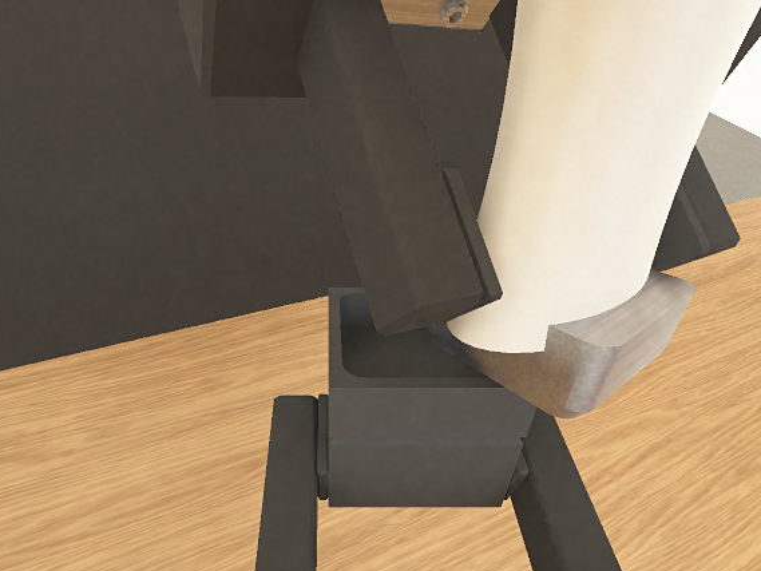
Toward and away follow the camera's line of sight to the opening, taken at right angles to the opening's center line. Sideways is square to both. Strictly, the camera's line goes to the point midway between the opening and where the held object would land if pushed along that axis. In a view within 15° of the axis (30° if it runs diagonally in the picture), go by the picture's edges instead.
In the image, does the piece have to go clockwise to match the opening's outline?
Yes.
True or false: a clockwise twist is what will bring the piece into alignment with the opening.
True
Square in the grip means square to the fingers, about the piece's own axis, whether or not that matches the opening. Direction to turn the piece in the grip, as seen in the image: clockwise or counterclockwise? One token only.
clockwise
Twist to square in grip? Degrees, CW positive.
+12°
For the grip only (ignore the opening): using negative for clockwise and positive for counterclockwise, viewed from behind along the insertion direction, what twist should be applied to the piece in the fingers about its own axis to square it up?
-12°
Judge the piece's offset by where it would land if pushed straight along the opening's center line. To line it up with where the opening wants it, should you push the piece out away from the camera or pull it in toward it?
Push out
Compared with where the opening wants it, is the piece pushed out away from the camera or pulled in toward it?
Pulled in
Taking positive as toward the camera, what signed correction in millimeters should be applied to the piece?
-2 mm
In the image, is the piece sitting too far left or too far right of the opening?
Right
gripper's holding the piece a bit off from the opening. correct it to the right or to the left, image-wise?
to the left
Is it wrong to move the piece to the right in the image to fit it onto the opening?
Yes
